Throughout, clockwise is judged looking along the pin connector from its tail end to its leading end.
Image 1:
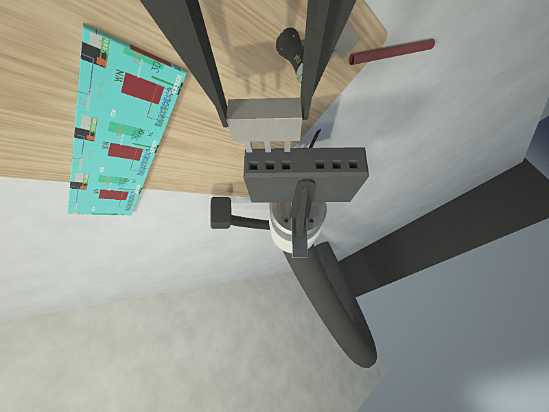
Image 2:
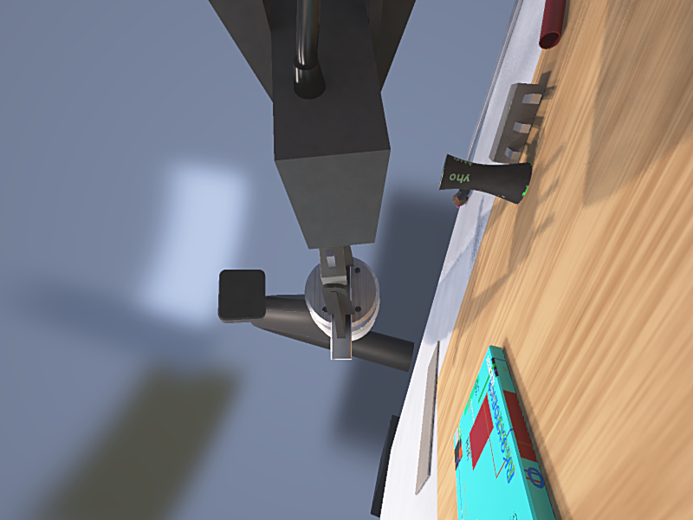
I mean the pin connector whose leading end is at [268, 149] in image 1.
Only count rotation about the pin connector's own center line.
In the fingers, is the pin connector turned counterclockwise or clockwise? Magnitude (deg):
clockwise, 5°
